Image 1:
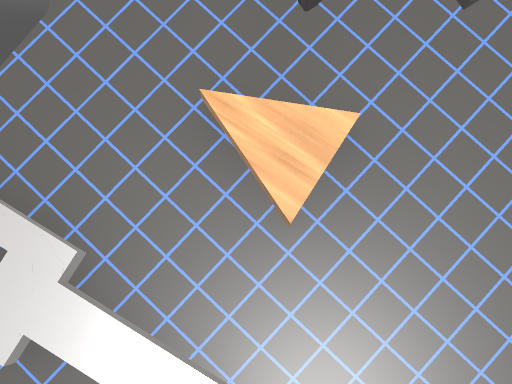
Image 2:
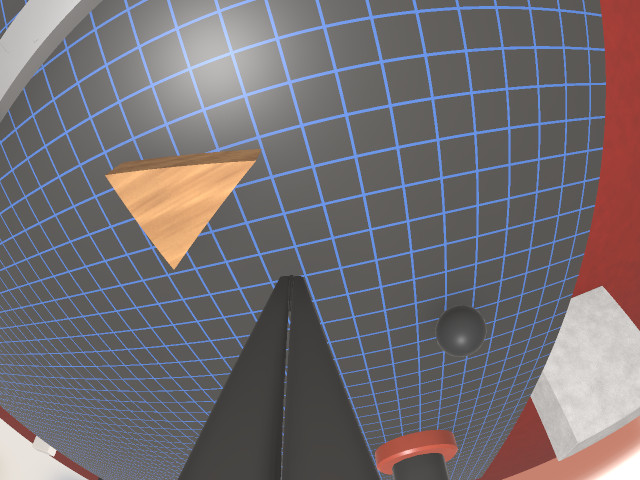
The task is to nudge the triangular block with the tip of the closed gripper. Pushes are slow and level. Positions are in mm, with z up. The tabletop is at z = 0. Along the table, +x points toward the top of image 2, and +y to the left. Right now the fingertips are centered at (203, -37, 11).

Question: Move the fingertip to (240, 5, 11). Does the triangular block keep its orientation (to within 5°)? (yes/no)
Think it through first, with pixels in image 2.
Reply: The push goes from (291, 280) to (188, 209).
In image 2, it goes mostly left.
The center of mass is at (178, 197). Projected to the push's height, it's at (175, 200).
The push's line passes through the center of mass.
Pushing left, through the center of mass, slides it with almost no turn.
Answer: yes

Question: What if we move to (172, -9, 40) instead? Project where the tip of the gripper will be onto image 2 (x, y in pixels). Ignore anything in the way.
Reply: (233, 368)

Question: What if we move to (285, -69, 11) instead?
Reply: (372, 93)
